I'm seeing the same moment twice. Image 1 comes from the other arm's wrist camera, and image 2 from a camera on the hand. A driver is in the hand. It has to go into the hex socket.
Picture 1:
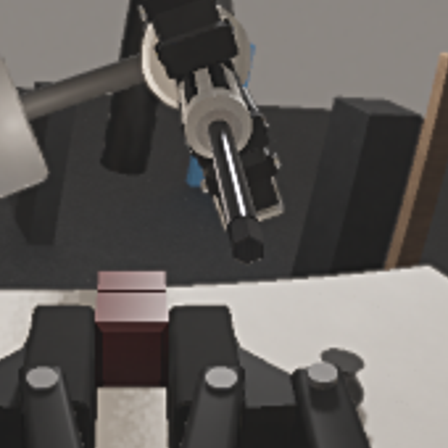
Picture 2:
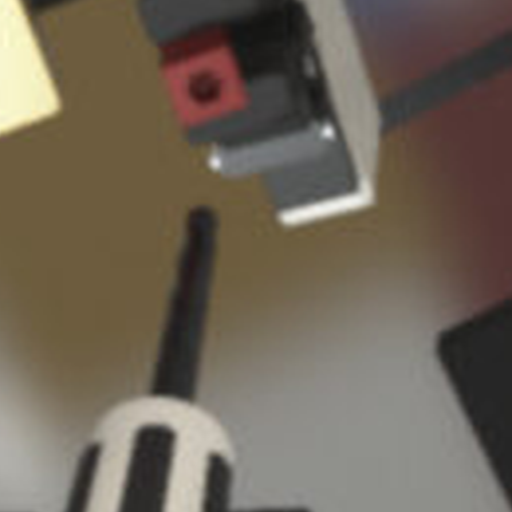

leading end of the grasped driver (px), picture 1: (249, 251)
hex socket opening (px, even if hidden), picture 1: (131, 302)
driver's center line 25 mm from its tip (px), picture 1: (236, 198)
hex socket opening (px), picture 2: (204, 87)
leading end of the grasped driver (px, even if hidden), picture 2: (202, 219)
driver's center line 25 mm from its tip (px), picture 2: (191, 284)
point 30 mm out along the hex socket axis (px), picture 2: (215, 138)
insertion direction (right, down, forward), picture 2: [-0.02, -0.26, 0.96]
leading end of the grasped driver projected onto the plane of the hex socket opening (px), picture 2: (201, 211)
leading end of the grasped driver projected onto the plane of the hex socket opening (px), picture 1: (252, 258)
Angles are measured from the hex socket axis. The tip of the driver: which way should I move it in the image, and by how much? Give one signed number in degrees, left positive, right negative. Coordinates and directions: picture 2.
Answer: 8°
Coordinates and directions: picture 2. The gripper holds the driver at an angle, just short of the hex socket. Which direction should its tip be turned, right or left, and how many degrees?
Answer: Left, 8 degrees
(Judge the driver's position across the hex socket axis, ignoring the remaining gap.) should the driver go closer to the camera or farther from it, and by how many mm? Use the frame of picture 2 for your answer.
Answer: closer to the camera, 24 mm
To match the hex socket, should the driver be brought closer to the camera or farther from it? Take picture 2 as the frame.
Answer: Closer
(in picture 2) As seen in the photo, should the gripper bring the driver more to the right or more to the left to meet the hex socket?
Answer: It should bring it more to the right.
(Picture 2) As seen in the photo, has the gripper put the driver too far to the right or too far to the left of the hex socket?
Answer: It has put it too far to the left.
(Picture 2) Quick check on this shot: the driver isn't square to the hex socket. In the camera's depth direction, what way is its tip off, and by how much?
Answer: Toward the camera, 3°
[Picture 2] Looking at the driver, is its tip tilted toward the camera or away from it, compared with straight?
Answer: toward
